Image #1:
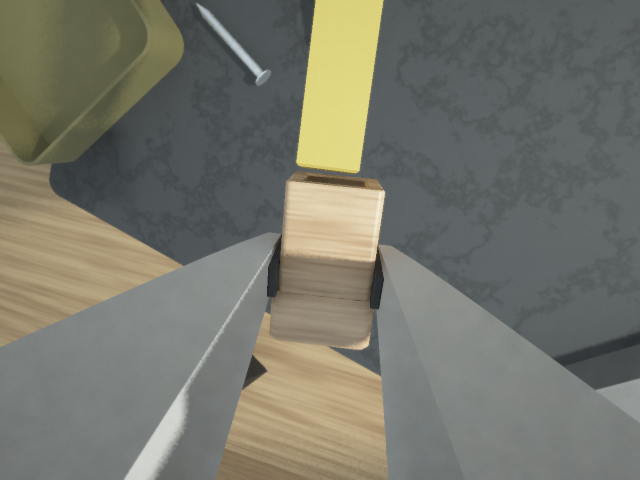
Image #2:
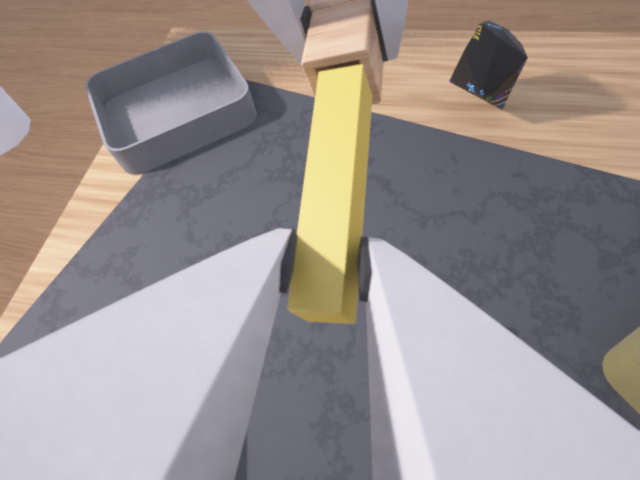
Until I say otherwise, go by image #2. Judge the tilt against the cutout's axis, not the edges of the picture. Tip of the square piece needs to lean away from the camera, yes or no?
Yes

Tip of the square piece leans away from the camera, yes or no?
No

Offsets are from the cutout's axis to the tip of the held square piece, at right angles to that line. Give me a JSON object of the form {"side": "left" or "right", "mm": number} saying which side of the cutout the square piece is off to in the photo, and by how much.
{"side": "right", "mm": 1.5}

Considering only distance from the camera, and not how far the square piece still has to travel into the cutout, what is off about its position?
It is too close to the camera

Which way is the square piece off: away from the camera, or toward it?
toward

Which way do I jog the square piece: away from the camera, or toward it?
away

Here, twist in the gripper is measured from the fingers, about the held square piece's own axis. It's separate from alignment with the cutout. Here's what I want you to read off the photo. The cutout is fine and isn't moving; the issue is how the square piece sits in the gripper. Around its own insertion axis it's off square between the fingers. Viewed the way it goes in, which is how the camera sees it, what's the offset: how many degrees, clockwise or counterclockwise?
20 degrees counterclockwise

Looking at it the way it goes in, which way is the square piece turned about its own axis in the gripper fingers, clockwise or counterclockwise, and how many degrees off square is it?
20° counterclockwise

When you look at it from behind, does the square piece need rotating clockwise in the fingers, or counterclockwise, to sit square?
clockwise
